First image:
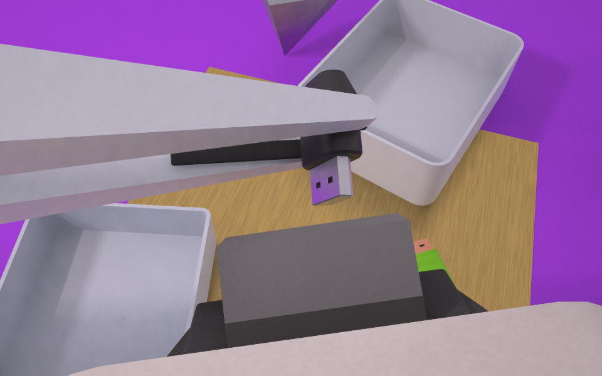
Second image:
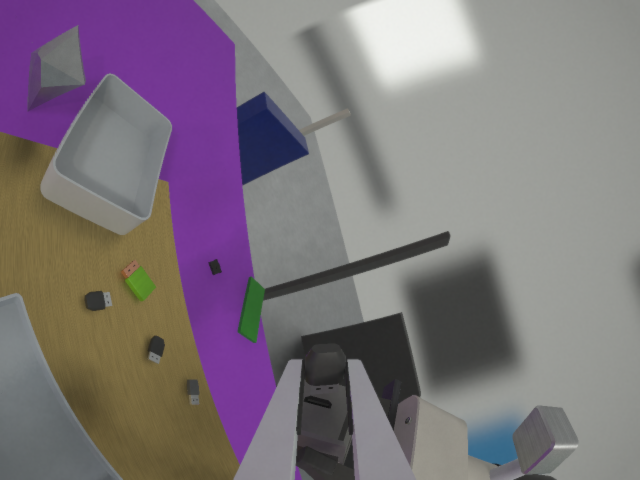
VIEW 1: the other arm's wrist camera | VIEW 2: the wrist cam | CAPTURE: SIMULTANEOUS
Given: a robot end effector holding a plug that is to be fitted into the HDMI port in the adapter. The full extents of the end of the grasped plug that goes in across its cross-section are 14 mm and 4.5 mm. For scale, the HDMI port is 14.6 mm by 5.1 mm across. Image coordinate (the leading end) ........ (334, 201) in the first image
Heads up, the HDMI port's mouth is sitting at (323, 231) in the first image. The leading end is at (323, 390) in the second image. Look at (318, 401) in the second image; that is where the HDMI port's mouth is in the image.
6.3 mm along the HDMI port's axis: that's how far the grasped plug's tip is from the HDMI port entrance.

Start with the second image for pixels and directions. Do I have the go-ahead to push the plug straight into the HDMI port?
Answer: Not yet. Tilt the plug's back end 4 degrees toward the camera, pivoting on its leading end. Turn it 26 degrees clockwise, as seen from its back end. Move the plug 2.7 mm left and 2.6 mm toward the camera. Then slide it straight in.
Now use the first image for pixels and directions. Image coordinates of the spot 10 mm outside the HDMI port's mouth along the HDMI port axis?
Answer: (317, 188)
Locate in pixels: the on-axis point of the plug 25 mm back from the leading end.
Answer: (326, 96)
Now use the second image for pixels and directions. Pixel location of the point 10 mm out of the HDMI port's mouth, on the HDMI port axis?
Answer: (318, 390)
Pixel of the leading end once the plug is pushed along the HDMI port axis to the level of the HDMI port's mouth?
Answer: (323, 397)
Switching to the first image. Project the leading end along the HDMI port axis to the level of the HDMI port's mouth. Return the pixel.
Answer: (338, 228)
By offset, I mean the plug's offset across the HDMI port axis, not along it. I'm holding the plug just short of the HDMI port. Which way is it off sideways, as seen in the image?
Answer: Right.
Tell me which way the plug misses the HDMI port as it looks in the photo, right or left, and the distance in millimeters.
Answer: Right, 3.4 millimeters
